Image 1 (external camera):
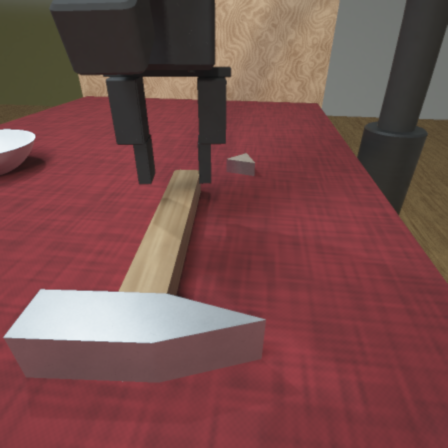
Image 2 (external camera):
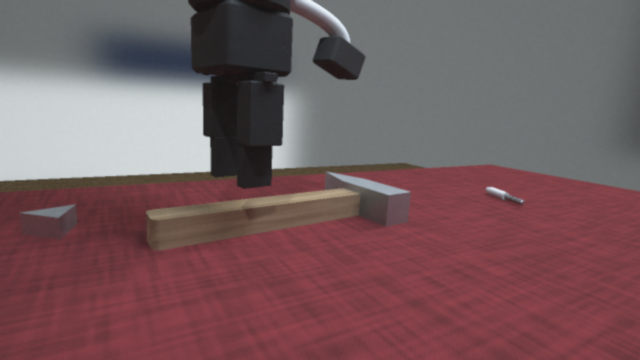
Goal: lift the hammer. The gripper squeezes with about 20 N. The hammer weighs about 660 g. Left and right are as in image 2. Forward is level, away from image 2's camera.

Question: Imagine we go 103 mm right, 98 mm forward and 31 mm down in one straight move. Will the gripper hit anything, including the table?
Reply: Yes
